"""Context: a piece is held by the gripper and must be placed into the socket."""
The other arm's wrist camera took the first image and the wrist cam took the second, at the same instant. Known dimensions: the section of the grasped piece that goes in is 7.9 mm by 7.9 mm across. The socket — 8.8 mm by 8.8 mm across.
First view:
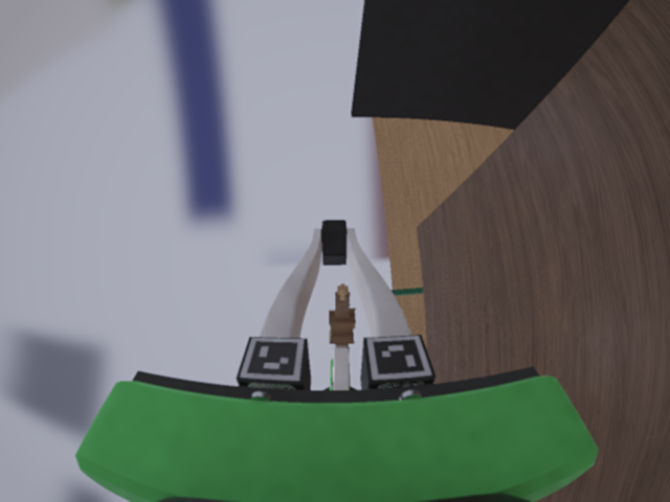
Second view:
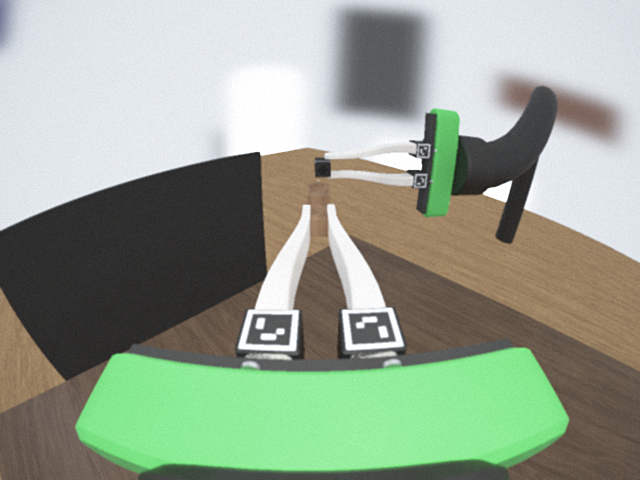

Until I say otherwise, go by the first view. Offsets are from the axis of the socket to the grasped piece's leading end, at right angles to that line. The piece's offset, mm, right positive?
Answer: 5.4 mm
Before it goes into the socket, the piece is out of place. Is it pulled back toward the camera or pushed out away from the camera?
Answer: Pushed out
